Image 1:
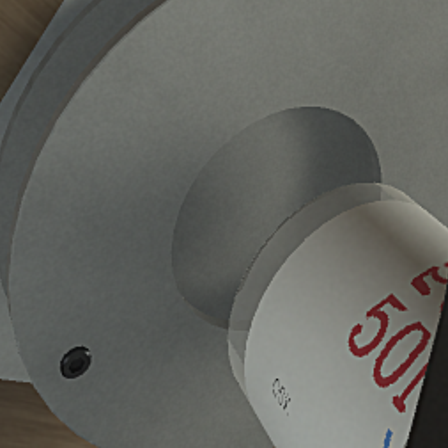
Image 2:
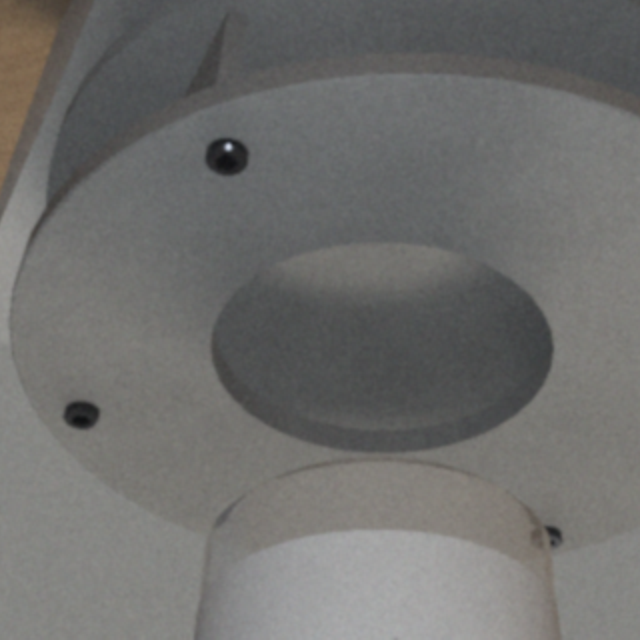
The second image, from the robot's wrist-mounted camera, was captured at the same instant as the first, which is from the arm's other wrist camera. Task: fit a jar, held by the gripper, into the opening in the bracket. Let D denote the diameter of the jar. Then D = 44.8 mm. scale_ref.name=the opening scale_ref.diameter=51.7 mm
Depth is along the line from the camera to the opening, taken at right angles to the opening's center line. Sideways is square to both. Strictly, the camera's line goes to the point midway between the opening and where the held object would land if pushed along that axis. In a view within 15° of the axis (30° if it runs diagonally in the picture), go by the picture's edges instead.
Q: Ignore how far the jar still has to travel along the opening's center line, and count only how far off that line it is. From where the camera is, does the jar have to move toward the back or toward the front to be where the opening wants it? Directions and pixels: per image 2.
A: back

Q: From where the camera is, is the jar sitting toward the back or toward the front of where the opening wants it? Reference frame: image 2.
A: front
